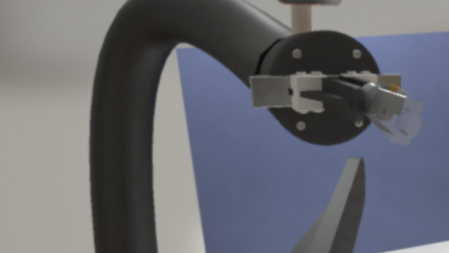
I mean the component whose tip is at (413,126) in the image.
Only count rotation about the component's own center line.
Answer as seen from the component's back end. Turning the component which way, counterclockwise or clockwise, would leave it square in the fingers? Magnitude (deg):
19° clockwise

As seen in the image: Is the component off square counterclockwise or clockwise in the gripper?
Clockwise

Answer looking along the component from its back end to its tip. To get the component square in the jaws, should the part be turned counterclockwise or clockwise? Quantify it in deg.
19° clockwise

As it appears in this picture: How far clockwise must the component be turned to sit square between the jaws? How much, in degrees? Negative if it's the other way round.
-19
